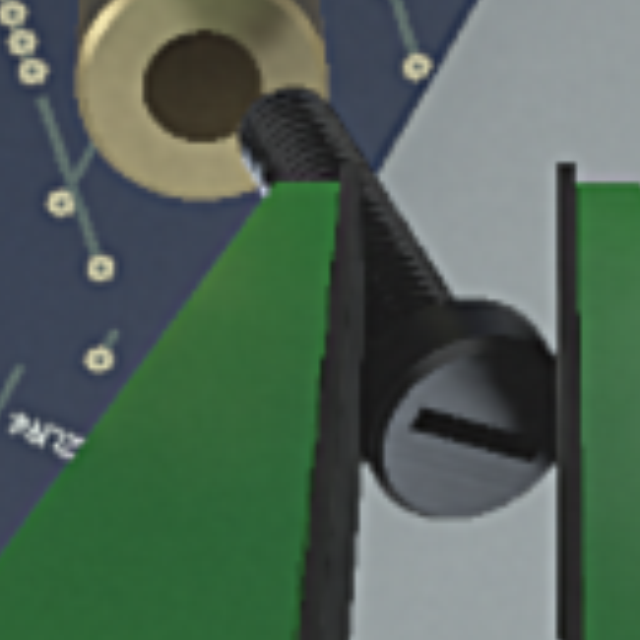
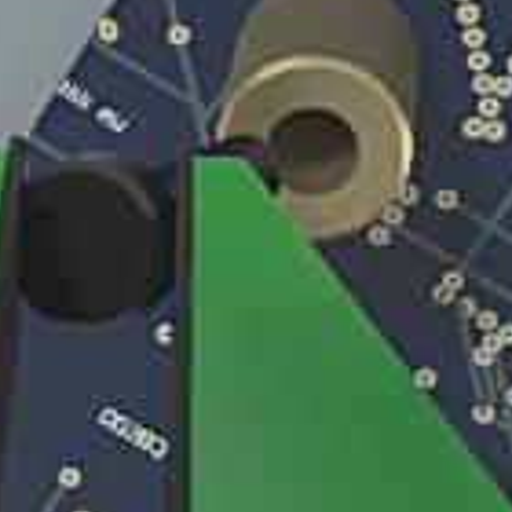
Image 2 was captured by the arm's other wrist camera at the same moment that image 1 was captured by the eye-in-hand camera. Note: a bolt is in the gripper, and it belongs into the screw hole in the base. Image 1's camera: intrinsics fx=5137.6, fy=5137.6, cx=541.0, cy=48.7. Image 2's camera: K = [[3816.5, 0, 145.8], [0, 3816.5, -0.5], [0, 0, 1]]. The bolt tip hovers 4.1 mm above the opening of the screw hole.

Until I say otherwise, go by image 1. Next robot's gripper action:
Swing the bolt's rear end 16° left and 11° closer to the camera, pivoting on its tip. Shift the bolt 3 mm left. Then guide it straight in.
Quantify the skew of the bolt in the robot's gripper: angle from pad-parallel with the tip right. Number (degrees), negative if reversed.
-21
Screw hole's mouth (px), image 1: (202, 87)
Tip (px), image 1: (284, 128)
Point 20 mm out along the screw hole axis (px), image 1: (211, 291)
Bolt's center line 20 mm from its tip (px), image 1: (463, 413)
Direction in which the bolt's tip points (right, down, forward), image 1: [-0.35, -0.48, 0.80]
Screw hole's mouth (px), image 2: (312, 151)
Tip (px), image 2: (246, 172)
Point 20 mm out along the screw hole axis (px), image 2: (289, 306)
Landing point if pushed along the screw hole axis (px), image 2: (251, 143)
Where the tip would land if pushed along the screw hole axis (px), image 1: (281, 89)
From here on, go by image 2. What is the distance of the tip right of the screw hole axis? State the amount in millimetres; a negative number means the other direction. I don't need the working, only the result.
-3
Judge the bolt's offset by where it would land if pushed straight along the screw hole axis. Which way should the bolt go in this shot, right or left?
It should go right.
